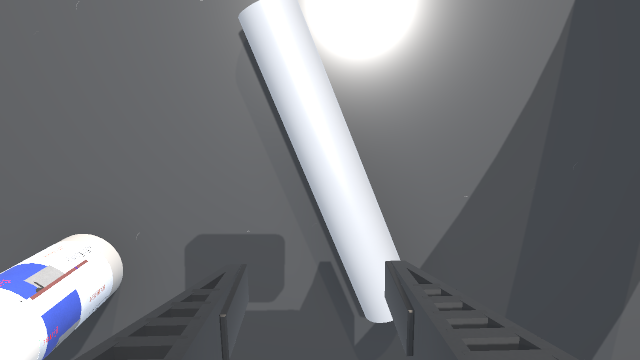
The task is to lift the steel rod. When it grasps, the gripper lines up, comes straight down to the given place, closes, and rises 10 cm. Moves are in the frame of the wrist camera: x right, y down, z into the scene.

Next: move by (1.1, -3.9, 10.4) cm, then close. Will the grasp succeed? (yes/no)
no

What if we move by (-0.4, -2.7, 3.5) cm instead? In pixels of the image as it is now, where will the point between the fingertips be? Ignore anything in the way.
(307, 197)

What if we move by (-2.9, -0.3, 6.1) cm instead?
(258, 242)
